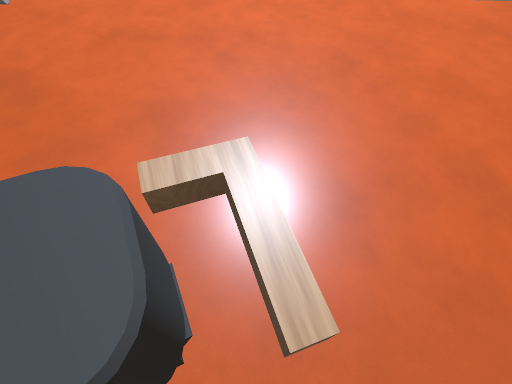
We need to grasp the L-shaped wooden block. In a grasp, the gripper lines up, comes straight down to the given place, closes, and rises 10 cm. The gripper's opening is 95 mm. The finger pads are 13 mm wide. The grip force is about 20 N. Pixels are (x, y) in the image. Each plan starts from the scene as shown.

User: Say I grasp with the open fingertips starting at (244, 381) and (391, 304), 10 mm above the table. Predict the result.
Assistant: It's held firmly, and lifts cleanly.

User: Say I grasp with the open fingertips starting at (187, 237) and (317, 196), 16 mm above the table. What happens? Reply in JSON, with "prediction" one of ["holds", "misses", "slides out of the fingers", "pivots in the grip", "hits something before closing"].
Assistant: {"prediction": "holds"}

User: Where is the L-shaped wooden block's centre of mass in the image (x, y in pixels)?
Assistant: (239, 214)

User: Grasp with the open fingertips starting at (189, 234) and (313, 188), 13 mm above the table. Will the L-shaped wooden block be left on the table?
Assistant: No

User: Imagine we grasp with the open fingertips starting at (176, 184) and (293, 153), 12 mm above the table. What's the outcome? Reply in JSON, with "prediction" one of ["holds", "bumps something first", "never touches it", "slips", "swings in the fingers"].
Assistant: {"prediction": "bumps something first"}

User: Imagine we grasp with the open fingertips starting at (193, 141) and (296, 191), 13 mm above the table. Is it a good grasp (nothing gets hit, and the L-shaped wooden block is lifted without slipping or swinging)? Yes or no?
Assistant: No

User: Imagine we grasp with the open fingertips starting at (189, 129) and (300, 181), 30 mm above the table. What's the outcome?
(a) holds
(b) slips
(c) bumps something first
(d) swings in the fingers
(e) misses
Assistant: e

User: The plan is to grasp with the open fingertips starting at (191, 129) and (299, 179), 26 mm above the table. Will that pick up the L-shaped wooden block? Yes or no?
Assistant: No

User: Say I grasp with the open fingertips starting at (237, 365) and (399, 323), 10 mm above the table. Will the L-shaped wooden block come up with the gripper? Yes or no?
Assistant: Yes

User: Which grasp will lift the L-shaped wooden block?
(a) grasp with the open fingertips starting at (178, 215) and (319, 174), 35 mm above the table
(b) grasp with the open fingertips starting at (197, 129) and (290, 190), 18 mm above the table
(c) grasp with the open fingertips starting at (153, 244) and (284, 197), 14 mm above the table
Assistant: (c)

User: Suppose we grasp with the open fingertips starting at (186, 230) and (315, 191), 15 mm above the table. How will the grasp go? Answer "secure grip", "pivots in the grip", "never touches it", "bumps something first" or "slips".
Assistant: secure grip
